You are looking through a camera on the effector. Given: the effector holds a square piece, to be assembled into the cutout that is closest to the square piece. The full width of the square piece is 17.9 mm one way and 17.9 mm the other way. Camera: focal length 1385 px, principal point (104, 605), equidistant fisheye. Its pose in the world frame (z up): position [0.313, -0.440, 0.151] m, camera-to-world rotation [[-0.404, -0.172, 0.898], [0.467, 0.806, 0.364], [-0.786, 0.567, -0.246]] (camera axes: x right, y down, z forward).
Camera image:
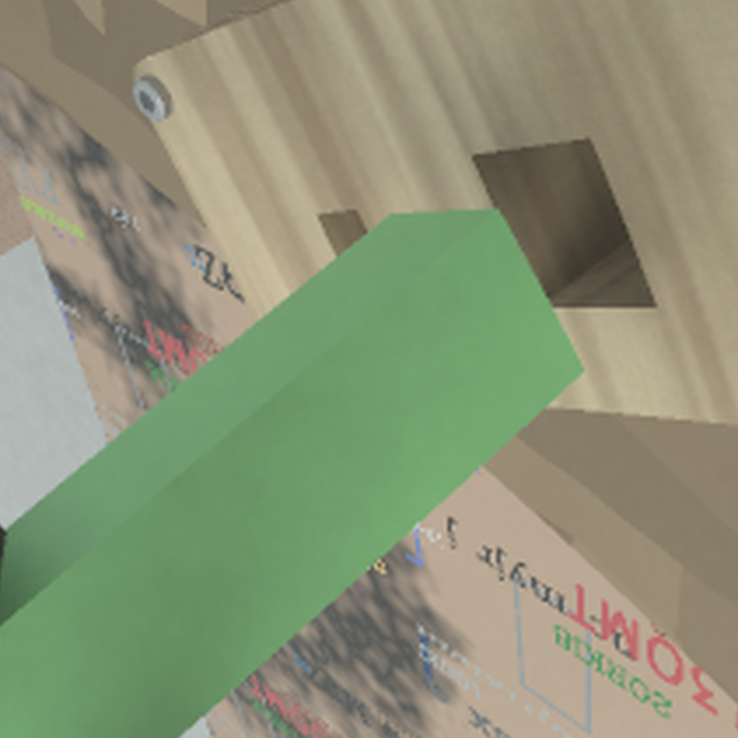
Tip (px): (485, 288)
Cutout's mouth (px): (562, 228)
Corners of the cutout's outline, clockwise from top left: (470, 155), (590, 138), (657, 308), (536, 307)
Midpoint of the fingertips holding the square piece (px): (42, 618)
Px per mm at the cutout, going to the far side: 6.0
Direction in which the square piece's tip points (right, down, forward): [0.75, -0.64, 0.14]
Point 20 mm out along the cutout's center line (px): (428, 321)
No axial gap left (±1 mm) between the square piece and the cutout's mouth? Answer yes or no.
No
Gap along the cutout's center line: 13.4 mm
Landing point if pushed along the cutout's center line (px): (573, 227)
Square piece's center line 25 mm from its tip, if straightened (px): (294, 422)
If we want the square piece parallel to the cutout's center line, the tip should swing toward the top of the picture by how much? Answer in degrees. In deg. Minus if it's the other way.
-5
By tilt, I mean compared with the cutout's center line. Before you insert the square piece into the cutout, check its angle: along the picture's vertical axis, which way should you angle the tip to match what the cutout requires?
Down
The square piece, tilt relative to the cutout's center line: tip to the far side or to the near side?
Near side
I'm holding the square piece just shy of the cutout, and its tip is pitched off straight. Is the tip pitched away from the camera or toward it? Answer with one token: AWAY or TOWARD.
TOWARD
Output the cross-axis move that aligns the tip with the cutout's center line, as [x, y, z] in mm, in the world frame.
[1.6, 0.0, 0.0]
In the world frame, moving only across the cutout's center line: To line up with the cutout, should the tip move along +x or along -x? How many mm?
1.6 mm +x
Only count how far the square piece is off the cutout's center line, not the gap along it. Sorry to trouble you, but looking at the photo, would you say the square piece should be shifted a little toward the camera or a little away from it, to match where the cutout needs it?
away
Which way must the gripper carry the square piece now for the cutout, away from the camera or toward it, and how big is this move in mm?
Away from the camera, 1.5 mm.
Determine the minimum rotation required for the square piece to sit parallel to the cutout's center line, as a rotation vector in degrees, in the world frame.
[7, -4, 0]
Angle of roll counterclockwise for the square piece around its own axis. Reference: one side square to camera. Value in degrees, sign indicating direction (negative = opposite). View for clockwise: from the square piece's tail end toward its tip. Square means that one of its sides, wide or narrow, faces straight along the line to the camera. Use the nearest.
-23
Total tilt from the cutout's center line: 8°
